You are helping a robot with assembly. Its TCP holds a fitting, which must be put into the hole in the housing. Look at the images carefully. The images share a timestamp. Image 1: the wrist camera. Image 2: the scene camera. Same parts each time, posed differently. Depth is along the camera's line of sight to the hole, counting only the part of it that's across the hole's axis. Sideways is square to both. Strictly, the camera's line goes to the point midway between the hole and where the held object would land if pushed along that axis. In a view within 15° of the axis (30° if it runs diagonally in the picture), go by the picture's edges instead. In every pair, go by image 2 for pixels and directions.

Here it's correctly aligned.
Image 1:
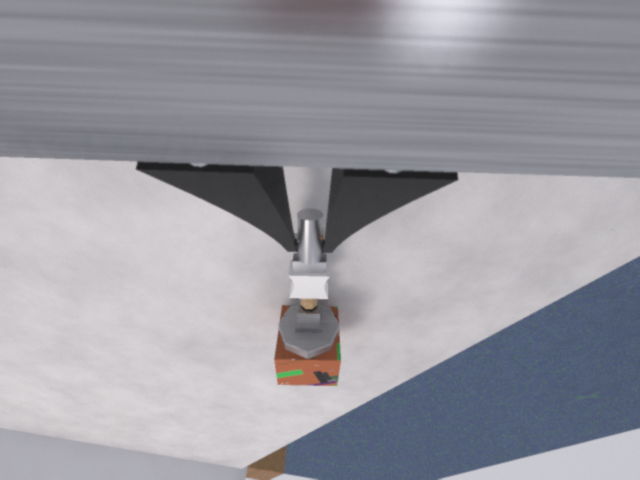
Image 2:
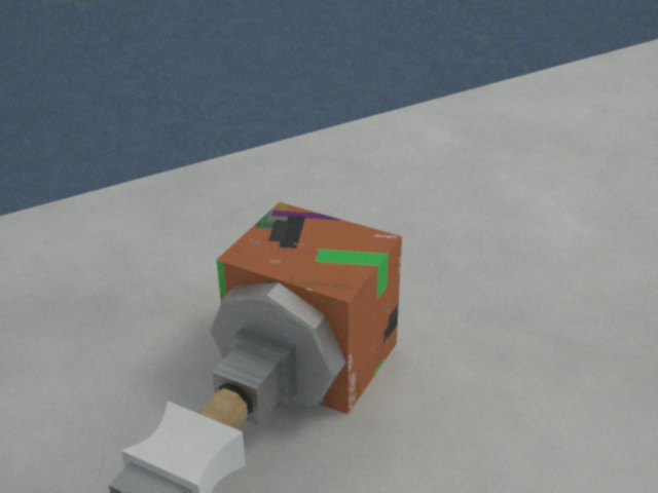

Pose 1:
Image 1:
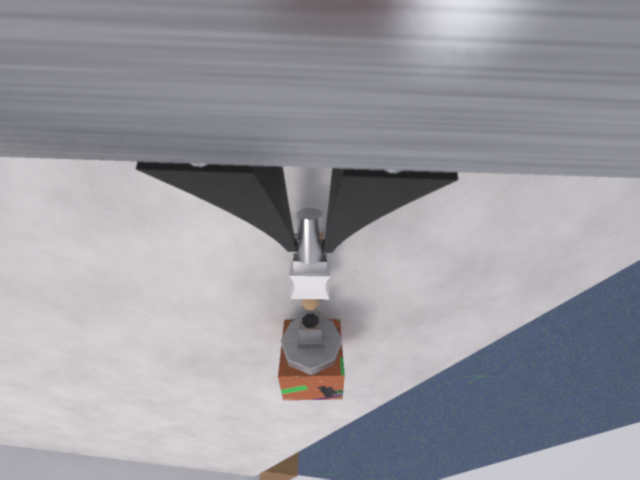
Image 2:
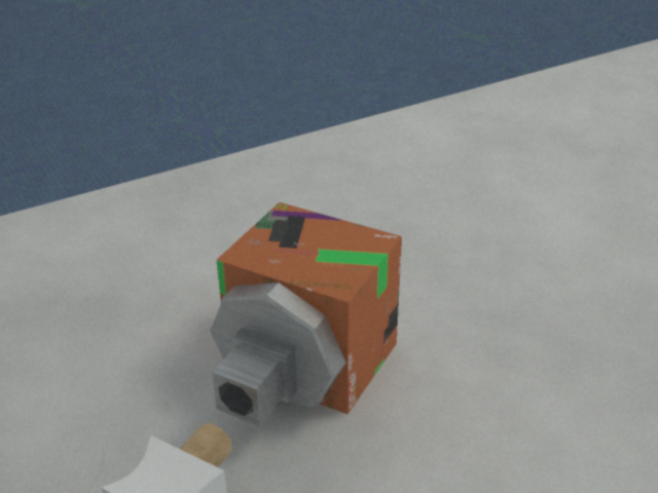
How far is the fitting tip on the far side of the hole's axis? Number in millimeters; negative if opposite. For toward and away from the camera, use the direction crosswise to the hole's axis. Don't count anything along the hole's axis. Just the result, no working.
+6.0
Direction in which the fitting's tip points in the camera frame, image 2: [0.49, -0.52, 0.70]

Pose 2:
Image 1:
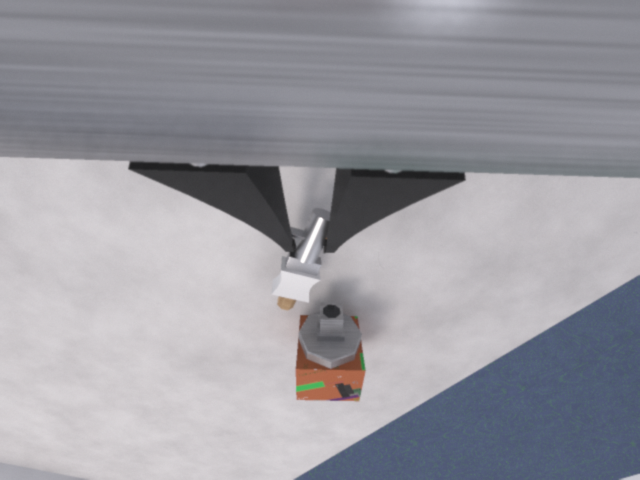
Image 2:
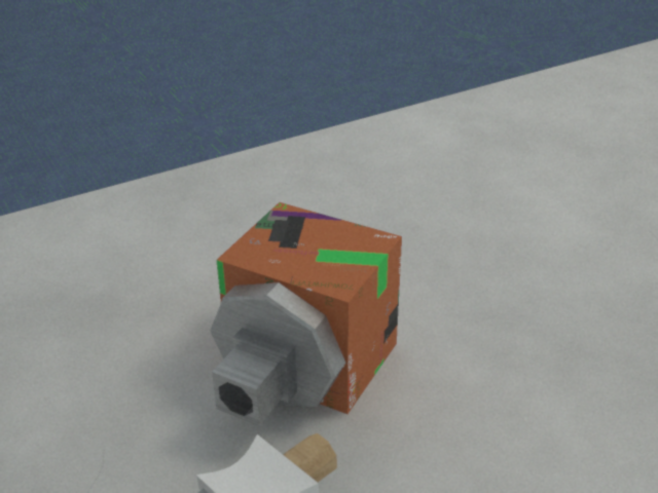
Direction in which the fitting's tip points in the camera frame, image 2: [0.73, -0.39, 0.56]

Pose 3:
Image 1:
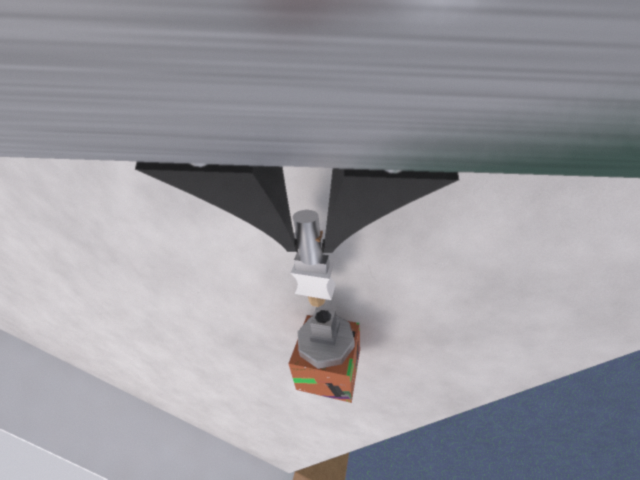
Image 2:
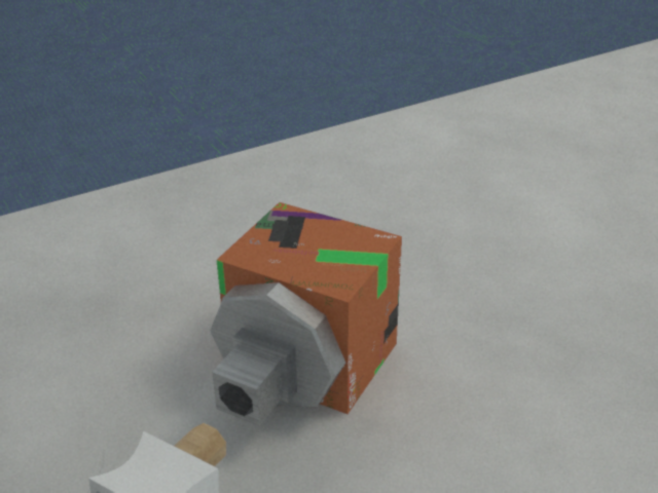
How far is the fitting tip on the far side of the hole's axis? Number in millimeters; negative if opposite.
-1.6
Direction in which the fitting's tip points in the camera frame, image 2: [0.51, -0.41, 0.76]

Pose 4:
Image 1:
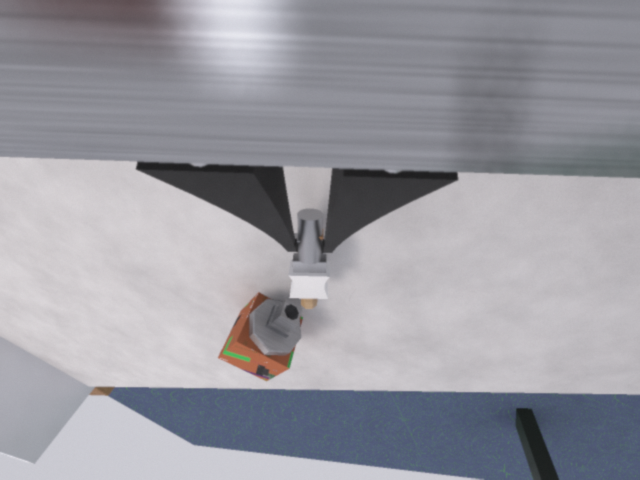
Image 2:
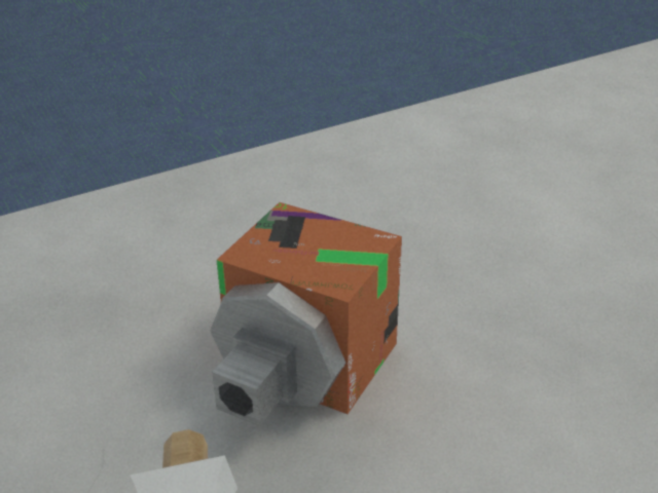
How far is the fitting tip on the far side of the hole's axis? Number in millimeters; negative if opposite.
-1.3
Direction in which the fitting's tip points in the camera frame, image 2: [-0.11, -0.59, 0.80]
